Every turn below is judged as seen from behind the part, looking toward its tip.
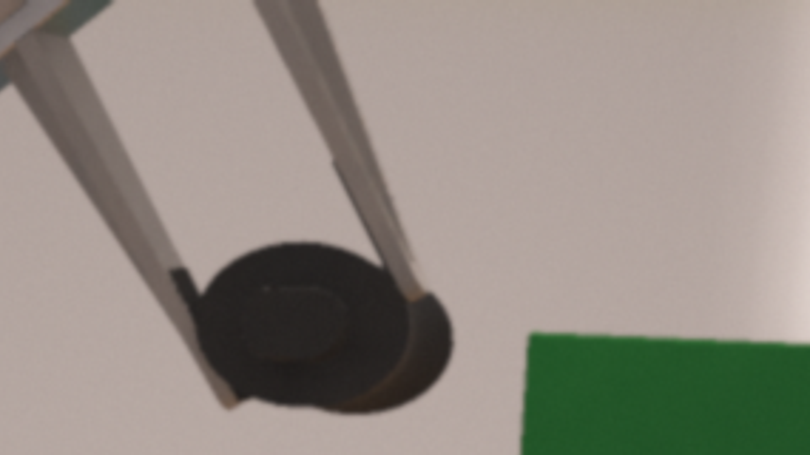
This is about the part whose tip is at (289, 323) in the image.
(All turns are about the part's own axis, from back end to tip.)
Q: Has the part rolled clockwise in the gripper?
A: No
